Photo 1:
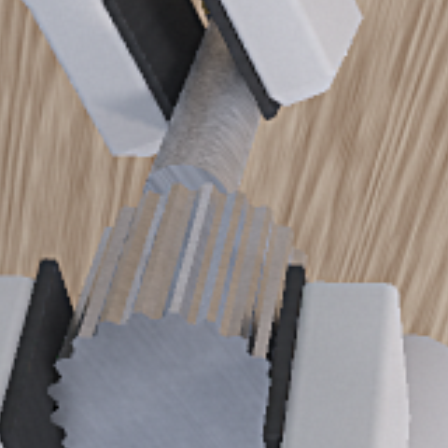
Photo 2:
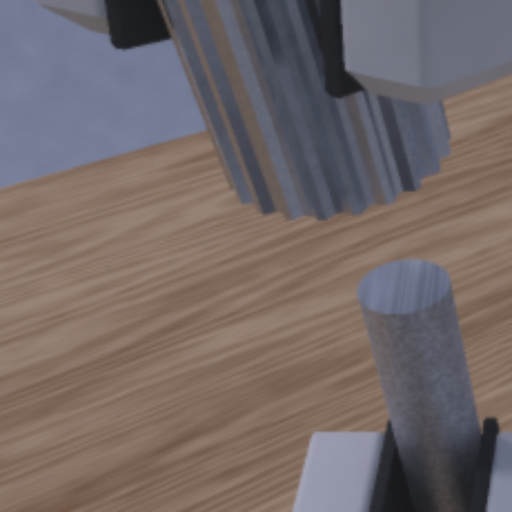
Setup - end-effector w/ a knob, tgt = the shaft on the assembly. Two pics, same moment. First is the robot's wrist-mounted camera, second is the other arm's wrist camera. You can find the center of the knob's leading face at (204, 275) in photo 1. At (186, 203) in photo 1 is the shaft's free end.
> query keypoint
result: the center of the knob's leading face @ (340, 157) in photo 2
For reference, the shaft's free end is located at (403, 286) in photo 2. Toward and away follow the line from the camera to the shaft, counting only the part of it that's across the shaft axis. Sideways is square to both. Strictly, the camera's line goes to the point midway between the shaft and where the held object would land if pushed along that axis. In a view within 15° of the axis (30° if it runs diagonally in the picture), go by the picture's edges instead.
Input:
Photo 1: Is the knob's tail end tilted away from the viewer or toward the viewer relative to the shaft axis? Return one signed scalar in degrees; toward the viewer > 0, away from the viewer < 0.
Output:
2
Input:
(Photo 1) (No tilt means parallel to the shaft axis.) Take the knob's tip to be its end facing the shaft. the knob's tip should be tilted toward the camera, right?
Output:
yes
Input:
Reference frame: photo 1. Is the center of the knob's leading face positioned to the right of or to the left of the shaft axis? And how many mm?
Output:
right, 3 mm
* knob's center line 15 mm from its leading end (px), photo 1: (178, 377)
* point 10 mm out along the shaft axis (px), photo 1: (165, 263)
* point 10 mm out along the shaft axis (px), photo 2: (379, 183)
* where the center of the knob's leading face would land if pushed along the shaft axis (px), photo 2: (370, 275)
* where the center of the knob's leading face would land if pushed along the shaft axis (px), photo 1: (226, 205)
